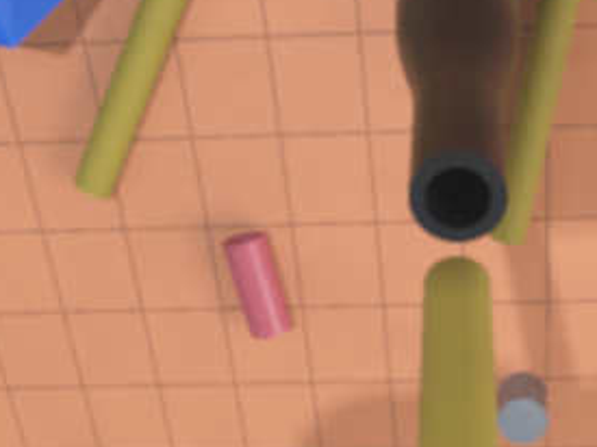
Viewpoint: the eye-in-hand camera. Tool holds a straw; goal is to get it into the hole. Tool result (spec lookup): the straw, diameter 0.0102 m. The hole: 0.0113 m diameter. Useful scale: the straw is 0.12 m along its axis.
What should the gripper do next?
It's lined up and straight, so push it straight in.
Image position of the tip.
(457, 285)
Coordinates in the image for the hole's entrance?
(458, 198)
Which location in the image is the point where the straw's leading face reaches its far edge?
(457, 313)
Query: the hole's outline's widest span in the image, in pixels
68
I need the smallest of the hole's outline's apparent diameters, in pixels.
62
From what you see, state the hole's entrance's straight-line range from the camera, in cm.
18.3 cm
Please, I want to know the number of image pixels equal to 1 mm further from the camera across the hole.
5.5
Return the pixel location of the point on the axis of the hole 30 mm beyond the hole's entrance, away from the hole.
(458, 305)
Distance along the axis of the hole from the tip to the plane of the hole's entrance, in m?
0.0254 m
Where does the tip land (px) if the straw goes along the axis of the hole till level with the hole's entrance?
(457, 196)
